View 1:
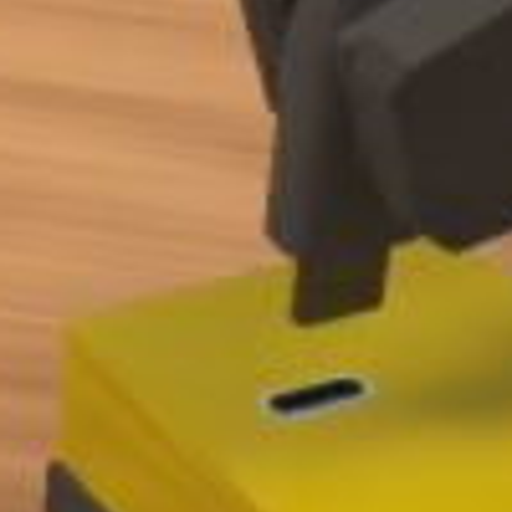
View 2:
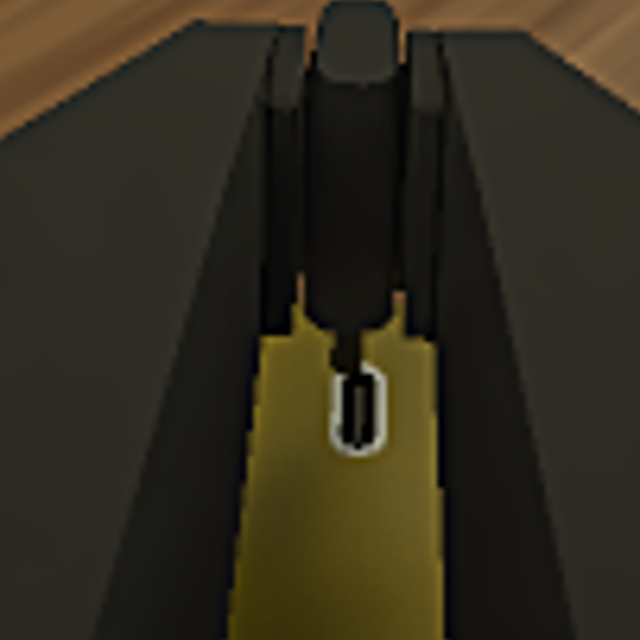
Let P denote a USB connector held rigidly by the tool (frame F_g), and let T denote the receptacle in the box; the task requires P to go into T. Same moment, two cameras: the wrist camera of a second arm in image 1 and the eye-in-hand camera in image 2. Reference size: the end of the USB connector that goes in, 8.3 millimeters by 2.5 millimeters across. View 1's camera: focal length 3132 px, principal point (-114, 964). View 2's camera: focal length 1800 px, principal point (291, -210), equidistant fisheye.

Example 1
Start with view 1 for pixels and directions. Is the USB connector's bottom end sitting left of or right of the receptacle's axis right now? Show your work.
Tip at (335, 312), receptacle at (316, 396)
Gap along the axis ≈ 8.3 mm
Pushed straight in, it lands at (323, 403)
Its miss has a component of 8.1 px right
Scale that way ≈ 12.52 px/mm
Offset = 8.1 / 12.52 = 0.6 mm
=> right

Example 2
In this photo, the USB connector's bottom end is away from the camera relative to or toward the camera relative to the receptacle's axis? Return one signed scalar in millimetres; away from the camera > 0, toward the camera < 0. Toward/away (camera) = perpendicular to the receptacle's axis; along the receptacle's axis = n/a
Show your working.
View 1: tip at (335, 312), receptacle at (316, 396)
View 2: tip at (347, 339), receptacle at (358, 409)
Let g be the gap along the axis, d the offset away from view 1's camera, and s the offset to the right in view 1
s ≈ 0.6 mm
In view 1 it looks 6.6 mm out along the axis: 0.85 g + 0.53 d = 6.6
In view 2 it looks 5.5 mm out along the axis: 0.67 g - 0.44 d - 0.6 s = 5.5
Solving: g = 8.2 mm, d = -0.8 mm
=> -0.8

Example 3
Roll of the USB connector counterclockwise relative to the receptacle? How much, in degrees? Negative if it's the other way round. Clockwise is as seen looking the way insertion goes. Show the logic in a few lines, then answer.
Across its tip, its midline runs from (291, 323) to (379, 300)
Matched to the receptacle, that would run from (291, 323) to (379, 300)
So it's rolled about 0°
=> 0
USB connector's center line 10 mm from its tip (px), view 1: (351, 197)
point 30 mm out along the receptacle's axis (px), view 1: (362, 48)
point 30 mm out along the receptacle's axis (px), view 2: (370, 130)
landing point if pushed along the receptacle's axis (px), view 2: (345, 408)
